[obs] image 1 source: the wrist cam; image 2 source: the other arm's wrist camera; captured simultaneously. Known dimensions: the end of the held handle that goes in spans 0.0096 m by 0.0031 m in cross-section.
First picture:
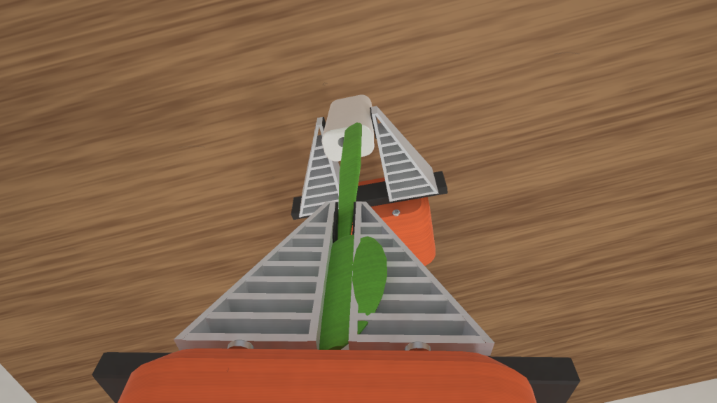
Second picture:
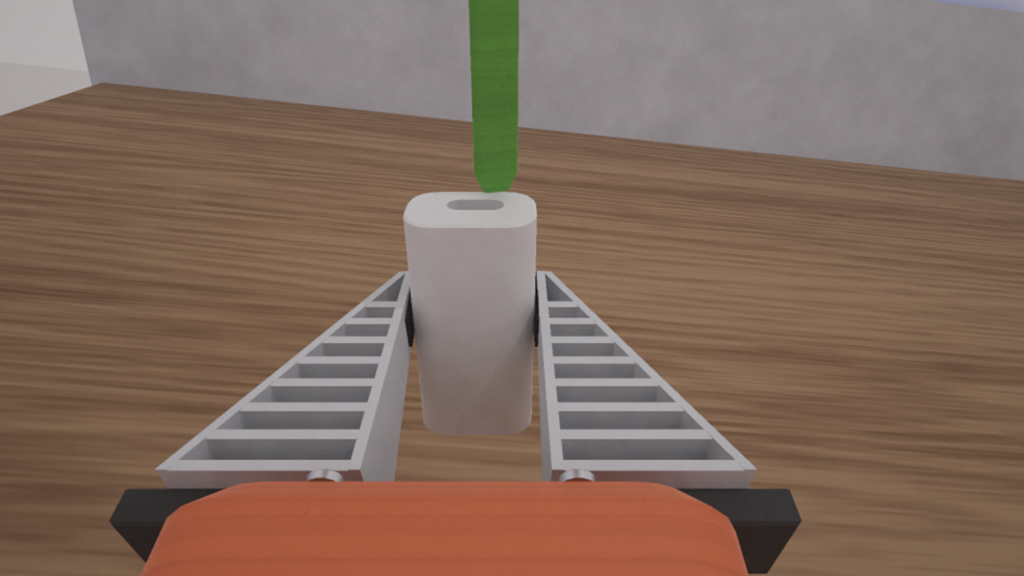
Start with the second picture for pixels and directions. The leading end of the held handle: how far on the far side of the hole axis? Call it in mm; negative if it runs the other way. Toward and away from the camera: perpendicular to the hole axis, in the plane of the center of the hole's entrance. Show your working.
The second picture: leading end at (496, 190), hole at (475, 204)
The first picture: leading end at (353, 126), hole at (349, 141)
Let g be the gap along the axis, d the offset away from the second picture's camera, and s the offset to the right in the second picture
s ≈ 4.5 mm
In the second picture it looks 2.9 mm out along the axis: 0.92 g + 0.38 d - 0.01 s = 2.9
In the first picture it looks -7.8 mm out along the axis: 0.38 g - 0.87 d - 0.33 s = -7.8
Solving: g = 0.2 mm, d = 7.3 mm
Answer: 7.3
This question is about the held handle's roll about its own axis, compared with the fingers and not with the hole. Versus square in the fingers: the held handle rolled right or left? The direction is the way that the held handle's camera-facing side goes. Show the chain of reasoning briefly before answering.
Across its leading end, its midline runs from (483, 192) to (508, 189)
Square in the fingers, that would run from (483, 189) to (509, 191)
So it's rolled about 29° right
Answer: right
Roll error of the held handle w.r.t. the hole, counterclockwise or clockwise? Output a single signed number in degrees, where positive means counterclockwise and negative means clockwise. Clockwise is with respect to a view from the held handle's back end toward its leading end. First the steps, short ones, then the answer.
Across its leading end, its midline runs from (483, 192) to (508, 189)
Matched to the hole, that would run from (483, 190) to (509, 190)
So it's rolled about 18° counterclockwise
Answer: 18
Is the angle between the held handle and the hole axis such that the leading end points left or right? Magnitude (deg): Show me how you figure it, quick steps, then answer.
Leading end at (496, 190)
30 mm back along its center line: (494, 41)
If it were straight, that would be at (494, 41)
The difference has a component of 0.0 px right
At about 5.24 px/mm, that's 0.0 / 5.24 = 0.0 mm
Its back end leans asin(0.0 / 30) = 0° that way
Answer: 0°
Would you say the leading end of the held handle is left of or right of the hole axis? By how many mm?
4.5 mm right
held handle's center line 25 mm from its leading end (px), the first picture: (352, 145)
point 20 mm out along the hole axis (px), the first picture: (347, 156)
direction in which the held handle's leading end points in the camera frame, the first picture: [0.02, -0.51, 0.86]
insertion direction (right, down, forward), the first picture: [0.02, -0.51, 0.86]
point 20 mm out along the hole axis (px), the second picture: (472, 105)
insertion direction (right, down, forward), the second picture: [0.00, 0.86, 0.51]
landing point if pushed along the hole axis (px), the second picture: (496, 191)
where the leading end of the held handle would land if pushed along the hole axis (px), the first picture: (353, 125)
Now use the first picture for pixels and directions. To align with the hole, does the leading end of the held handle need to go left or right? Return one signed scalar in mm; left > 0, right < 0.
1.7
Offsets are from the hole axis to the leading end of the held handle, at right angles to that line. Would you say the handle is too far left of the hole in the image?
No
